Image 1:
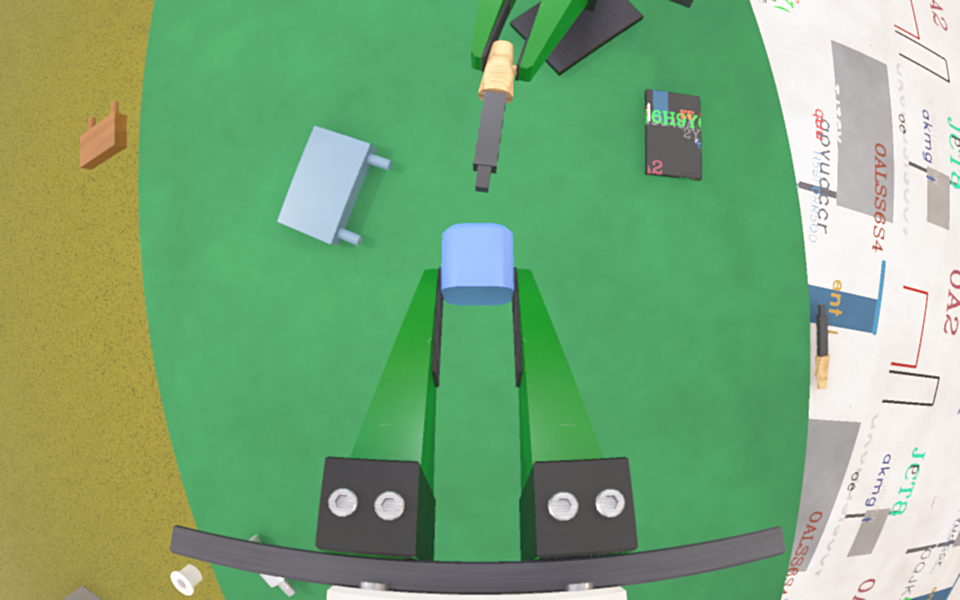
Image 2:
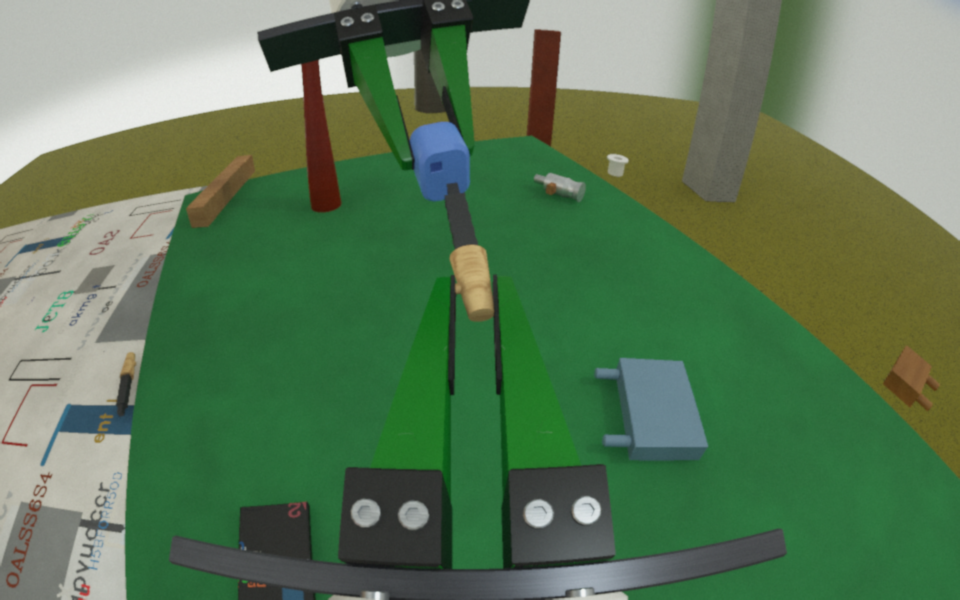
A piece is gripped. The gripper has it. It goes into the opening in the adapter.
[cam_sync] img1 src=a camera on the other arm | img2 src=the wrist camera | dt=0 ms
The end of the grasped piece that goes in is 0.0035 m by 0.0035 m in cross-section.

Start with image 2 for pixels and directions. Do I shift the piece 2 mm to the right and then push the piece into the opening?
Not yet. That move goes the wrong way. Tilt the piece's back end 7° to the right and 3° away from the viewer, pivoting on its tip. Move the piece 2 mm to the left. Then slide it straight in.

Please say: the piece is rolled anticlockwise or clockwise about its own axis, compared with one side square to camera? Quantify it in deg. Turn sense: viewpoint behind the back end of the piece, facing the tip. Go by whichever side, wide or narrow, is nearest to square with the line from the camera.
Unclear from this view: probably between 14° clockwise and 16° anticlockwise. A closer look or another angle would help.

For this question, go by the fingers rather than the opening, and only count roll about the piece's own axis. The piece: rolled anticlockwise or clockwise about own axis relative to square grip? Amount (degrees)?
Unclear from this view: somewhere between 15° clockwise and 15° anticlockwise. A closer look or another angle would help.
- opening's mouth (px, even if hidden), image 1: (490, 231)
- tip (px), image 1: (481, 189)
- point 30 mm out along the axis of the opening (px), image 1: (489, 132)
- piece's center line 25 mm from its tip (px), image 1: (493, 111)
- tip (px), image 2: (452, 187)
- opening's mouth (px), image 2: (436, 167)
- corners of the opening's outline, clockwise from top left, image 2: (430, 163), (441, 161), (442, 170), (431, 172)
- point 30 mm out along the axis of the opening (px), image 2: (461, 226)
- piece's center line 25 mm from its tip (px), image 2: (464, 241)
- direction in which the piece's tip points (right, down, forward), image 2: [-0.18, -0.79, 0.59]
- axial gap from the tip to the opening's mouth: 12 mm
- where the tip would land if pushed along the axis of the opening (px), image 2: (442, 165)
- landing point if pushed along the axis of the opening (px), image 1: (481, 231)

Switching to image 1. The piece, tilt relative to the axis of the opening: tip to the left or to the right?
left
